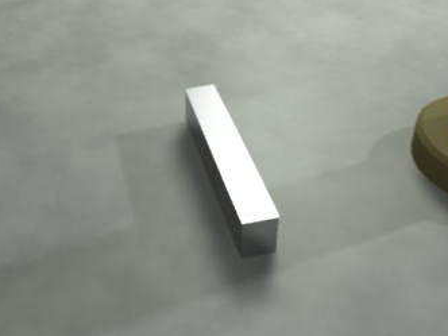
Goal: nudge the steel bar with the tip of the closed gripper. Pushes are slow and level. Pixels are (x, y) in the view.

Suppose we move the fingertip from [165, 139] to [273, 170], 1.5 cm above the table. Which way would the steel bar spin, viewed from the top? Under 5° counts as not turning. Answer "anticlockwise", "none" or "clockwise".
clockwise
